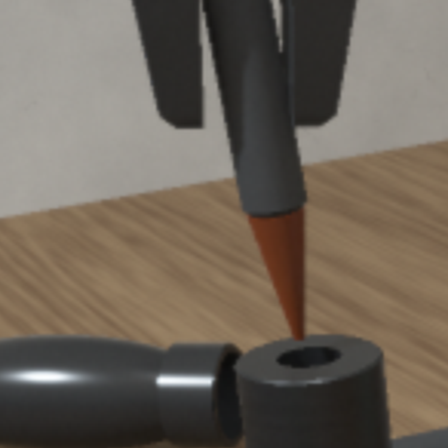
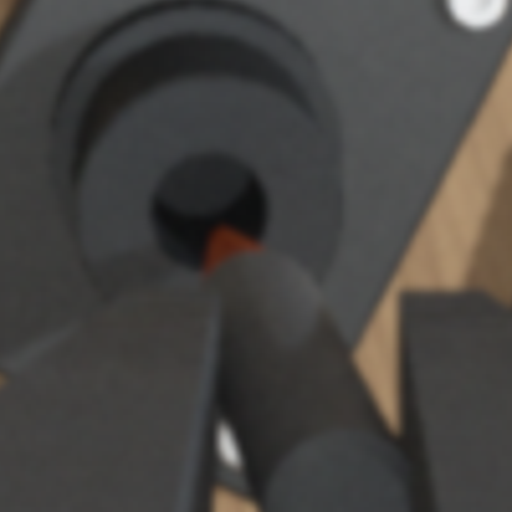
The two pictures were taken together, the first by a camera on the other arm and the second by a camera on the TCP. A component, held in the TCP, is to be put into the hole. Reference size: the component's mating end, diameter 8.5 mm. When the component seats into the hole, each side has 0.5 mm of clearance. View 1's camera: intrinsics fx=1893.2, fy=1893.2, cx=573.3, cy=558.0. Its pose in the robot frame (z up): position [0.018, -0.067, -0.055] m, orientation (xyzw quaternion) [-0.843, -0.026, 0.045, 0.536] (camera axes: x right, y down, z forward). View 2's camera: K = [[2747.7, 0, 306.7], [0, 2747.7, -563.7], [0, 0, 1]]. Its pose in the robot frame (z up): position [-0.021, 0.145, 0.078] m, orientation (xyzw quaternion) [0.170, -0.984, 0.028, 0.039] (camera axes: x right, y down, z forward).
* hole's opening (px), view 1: (309, 357)
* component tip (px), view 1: (299, 339)
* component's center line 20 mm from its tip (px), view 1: (274, 204)
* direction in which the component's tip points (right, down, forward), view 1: [0.12, 0.90, 0.41]
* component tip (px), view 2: (222, 239)
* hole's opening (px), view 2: (209, 212)
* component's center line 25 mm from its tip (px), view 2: (266, 337)
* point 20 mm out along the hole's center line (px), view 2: (223, 278)
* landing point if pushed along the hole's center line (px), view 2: (220, 232)
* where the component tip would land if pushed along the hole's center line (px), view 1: (301, 354)
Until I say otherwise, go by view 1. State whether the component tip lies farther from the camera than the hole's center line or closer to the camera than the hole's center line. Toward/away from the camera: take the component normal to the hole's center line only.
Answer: farther
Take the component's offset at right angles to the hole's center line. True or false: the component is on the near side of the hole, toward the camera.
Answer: False
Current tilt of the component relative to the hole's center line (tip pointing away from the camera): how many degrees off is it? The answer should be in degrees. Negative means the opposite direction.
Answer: -1
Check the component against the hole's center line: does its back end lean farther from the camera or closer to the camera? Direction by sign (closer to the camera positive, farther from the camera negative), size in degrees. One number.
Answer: -1
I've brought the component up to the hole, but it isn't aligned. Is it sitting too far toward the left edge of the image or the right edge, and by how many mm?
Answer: The left edge, 1 mm
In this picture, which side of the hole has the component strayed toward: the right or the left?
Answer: It has strayed toward the left.
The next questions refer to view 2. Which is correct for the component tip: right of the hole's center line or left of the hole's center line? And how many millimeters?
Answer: 1 mm right
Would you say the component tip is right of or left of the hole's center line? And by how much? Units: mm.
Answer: 1 mm right
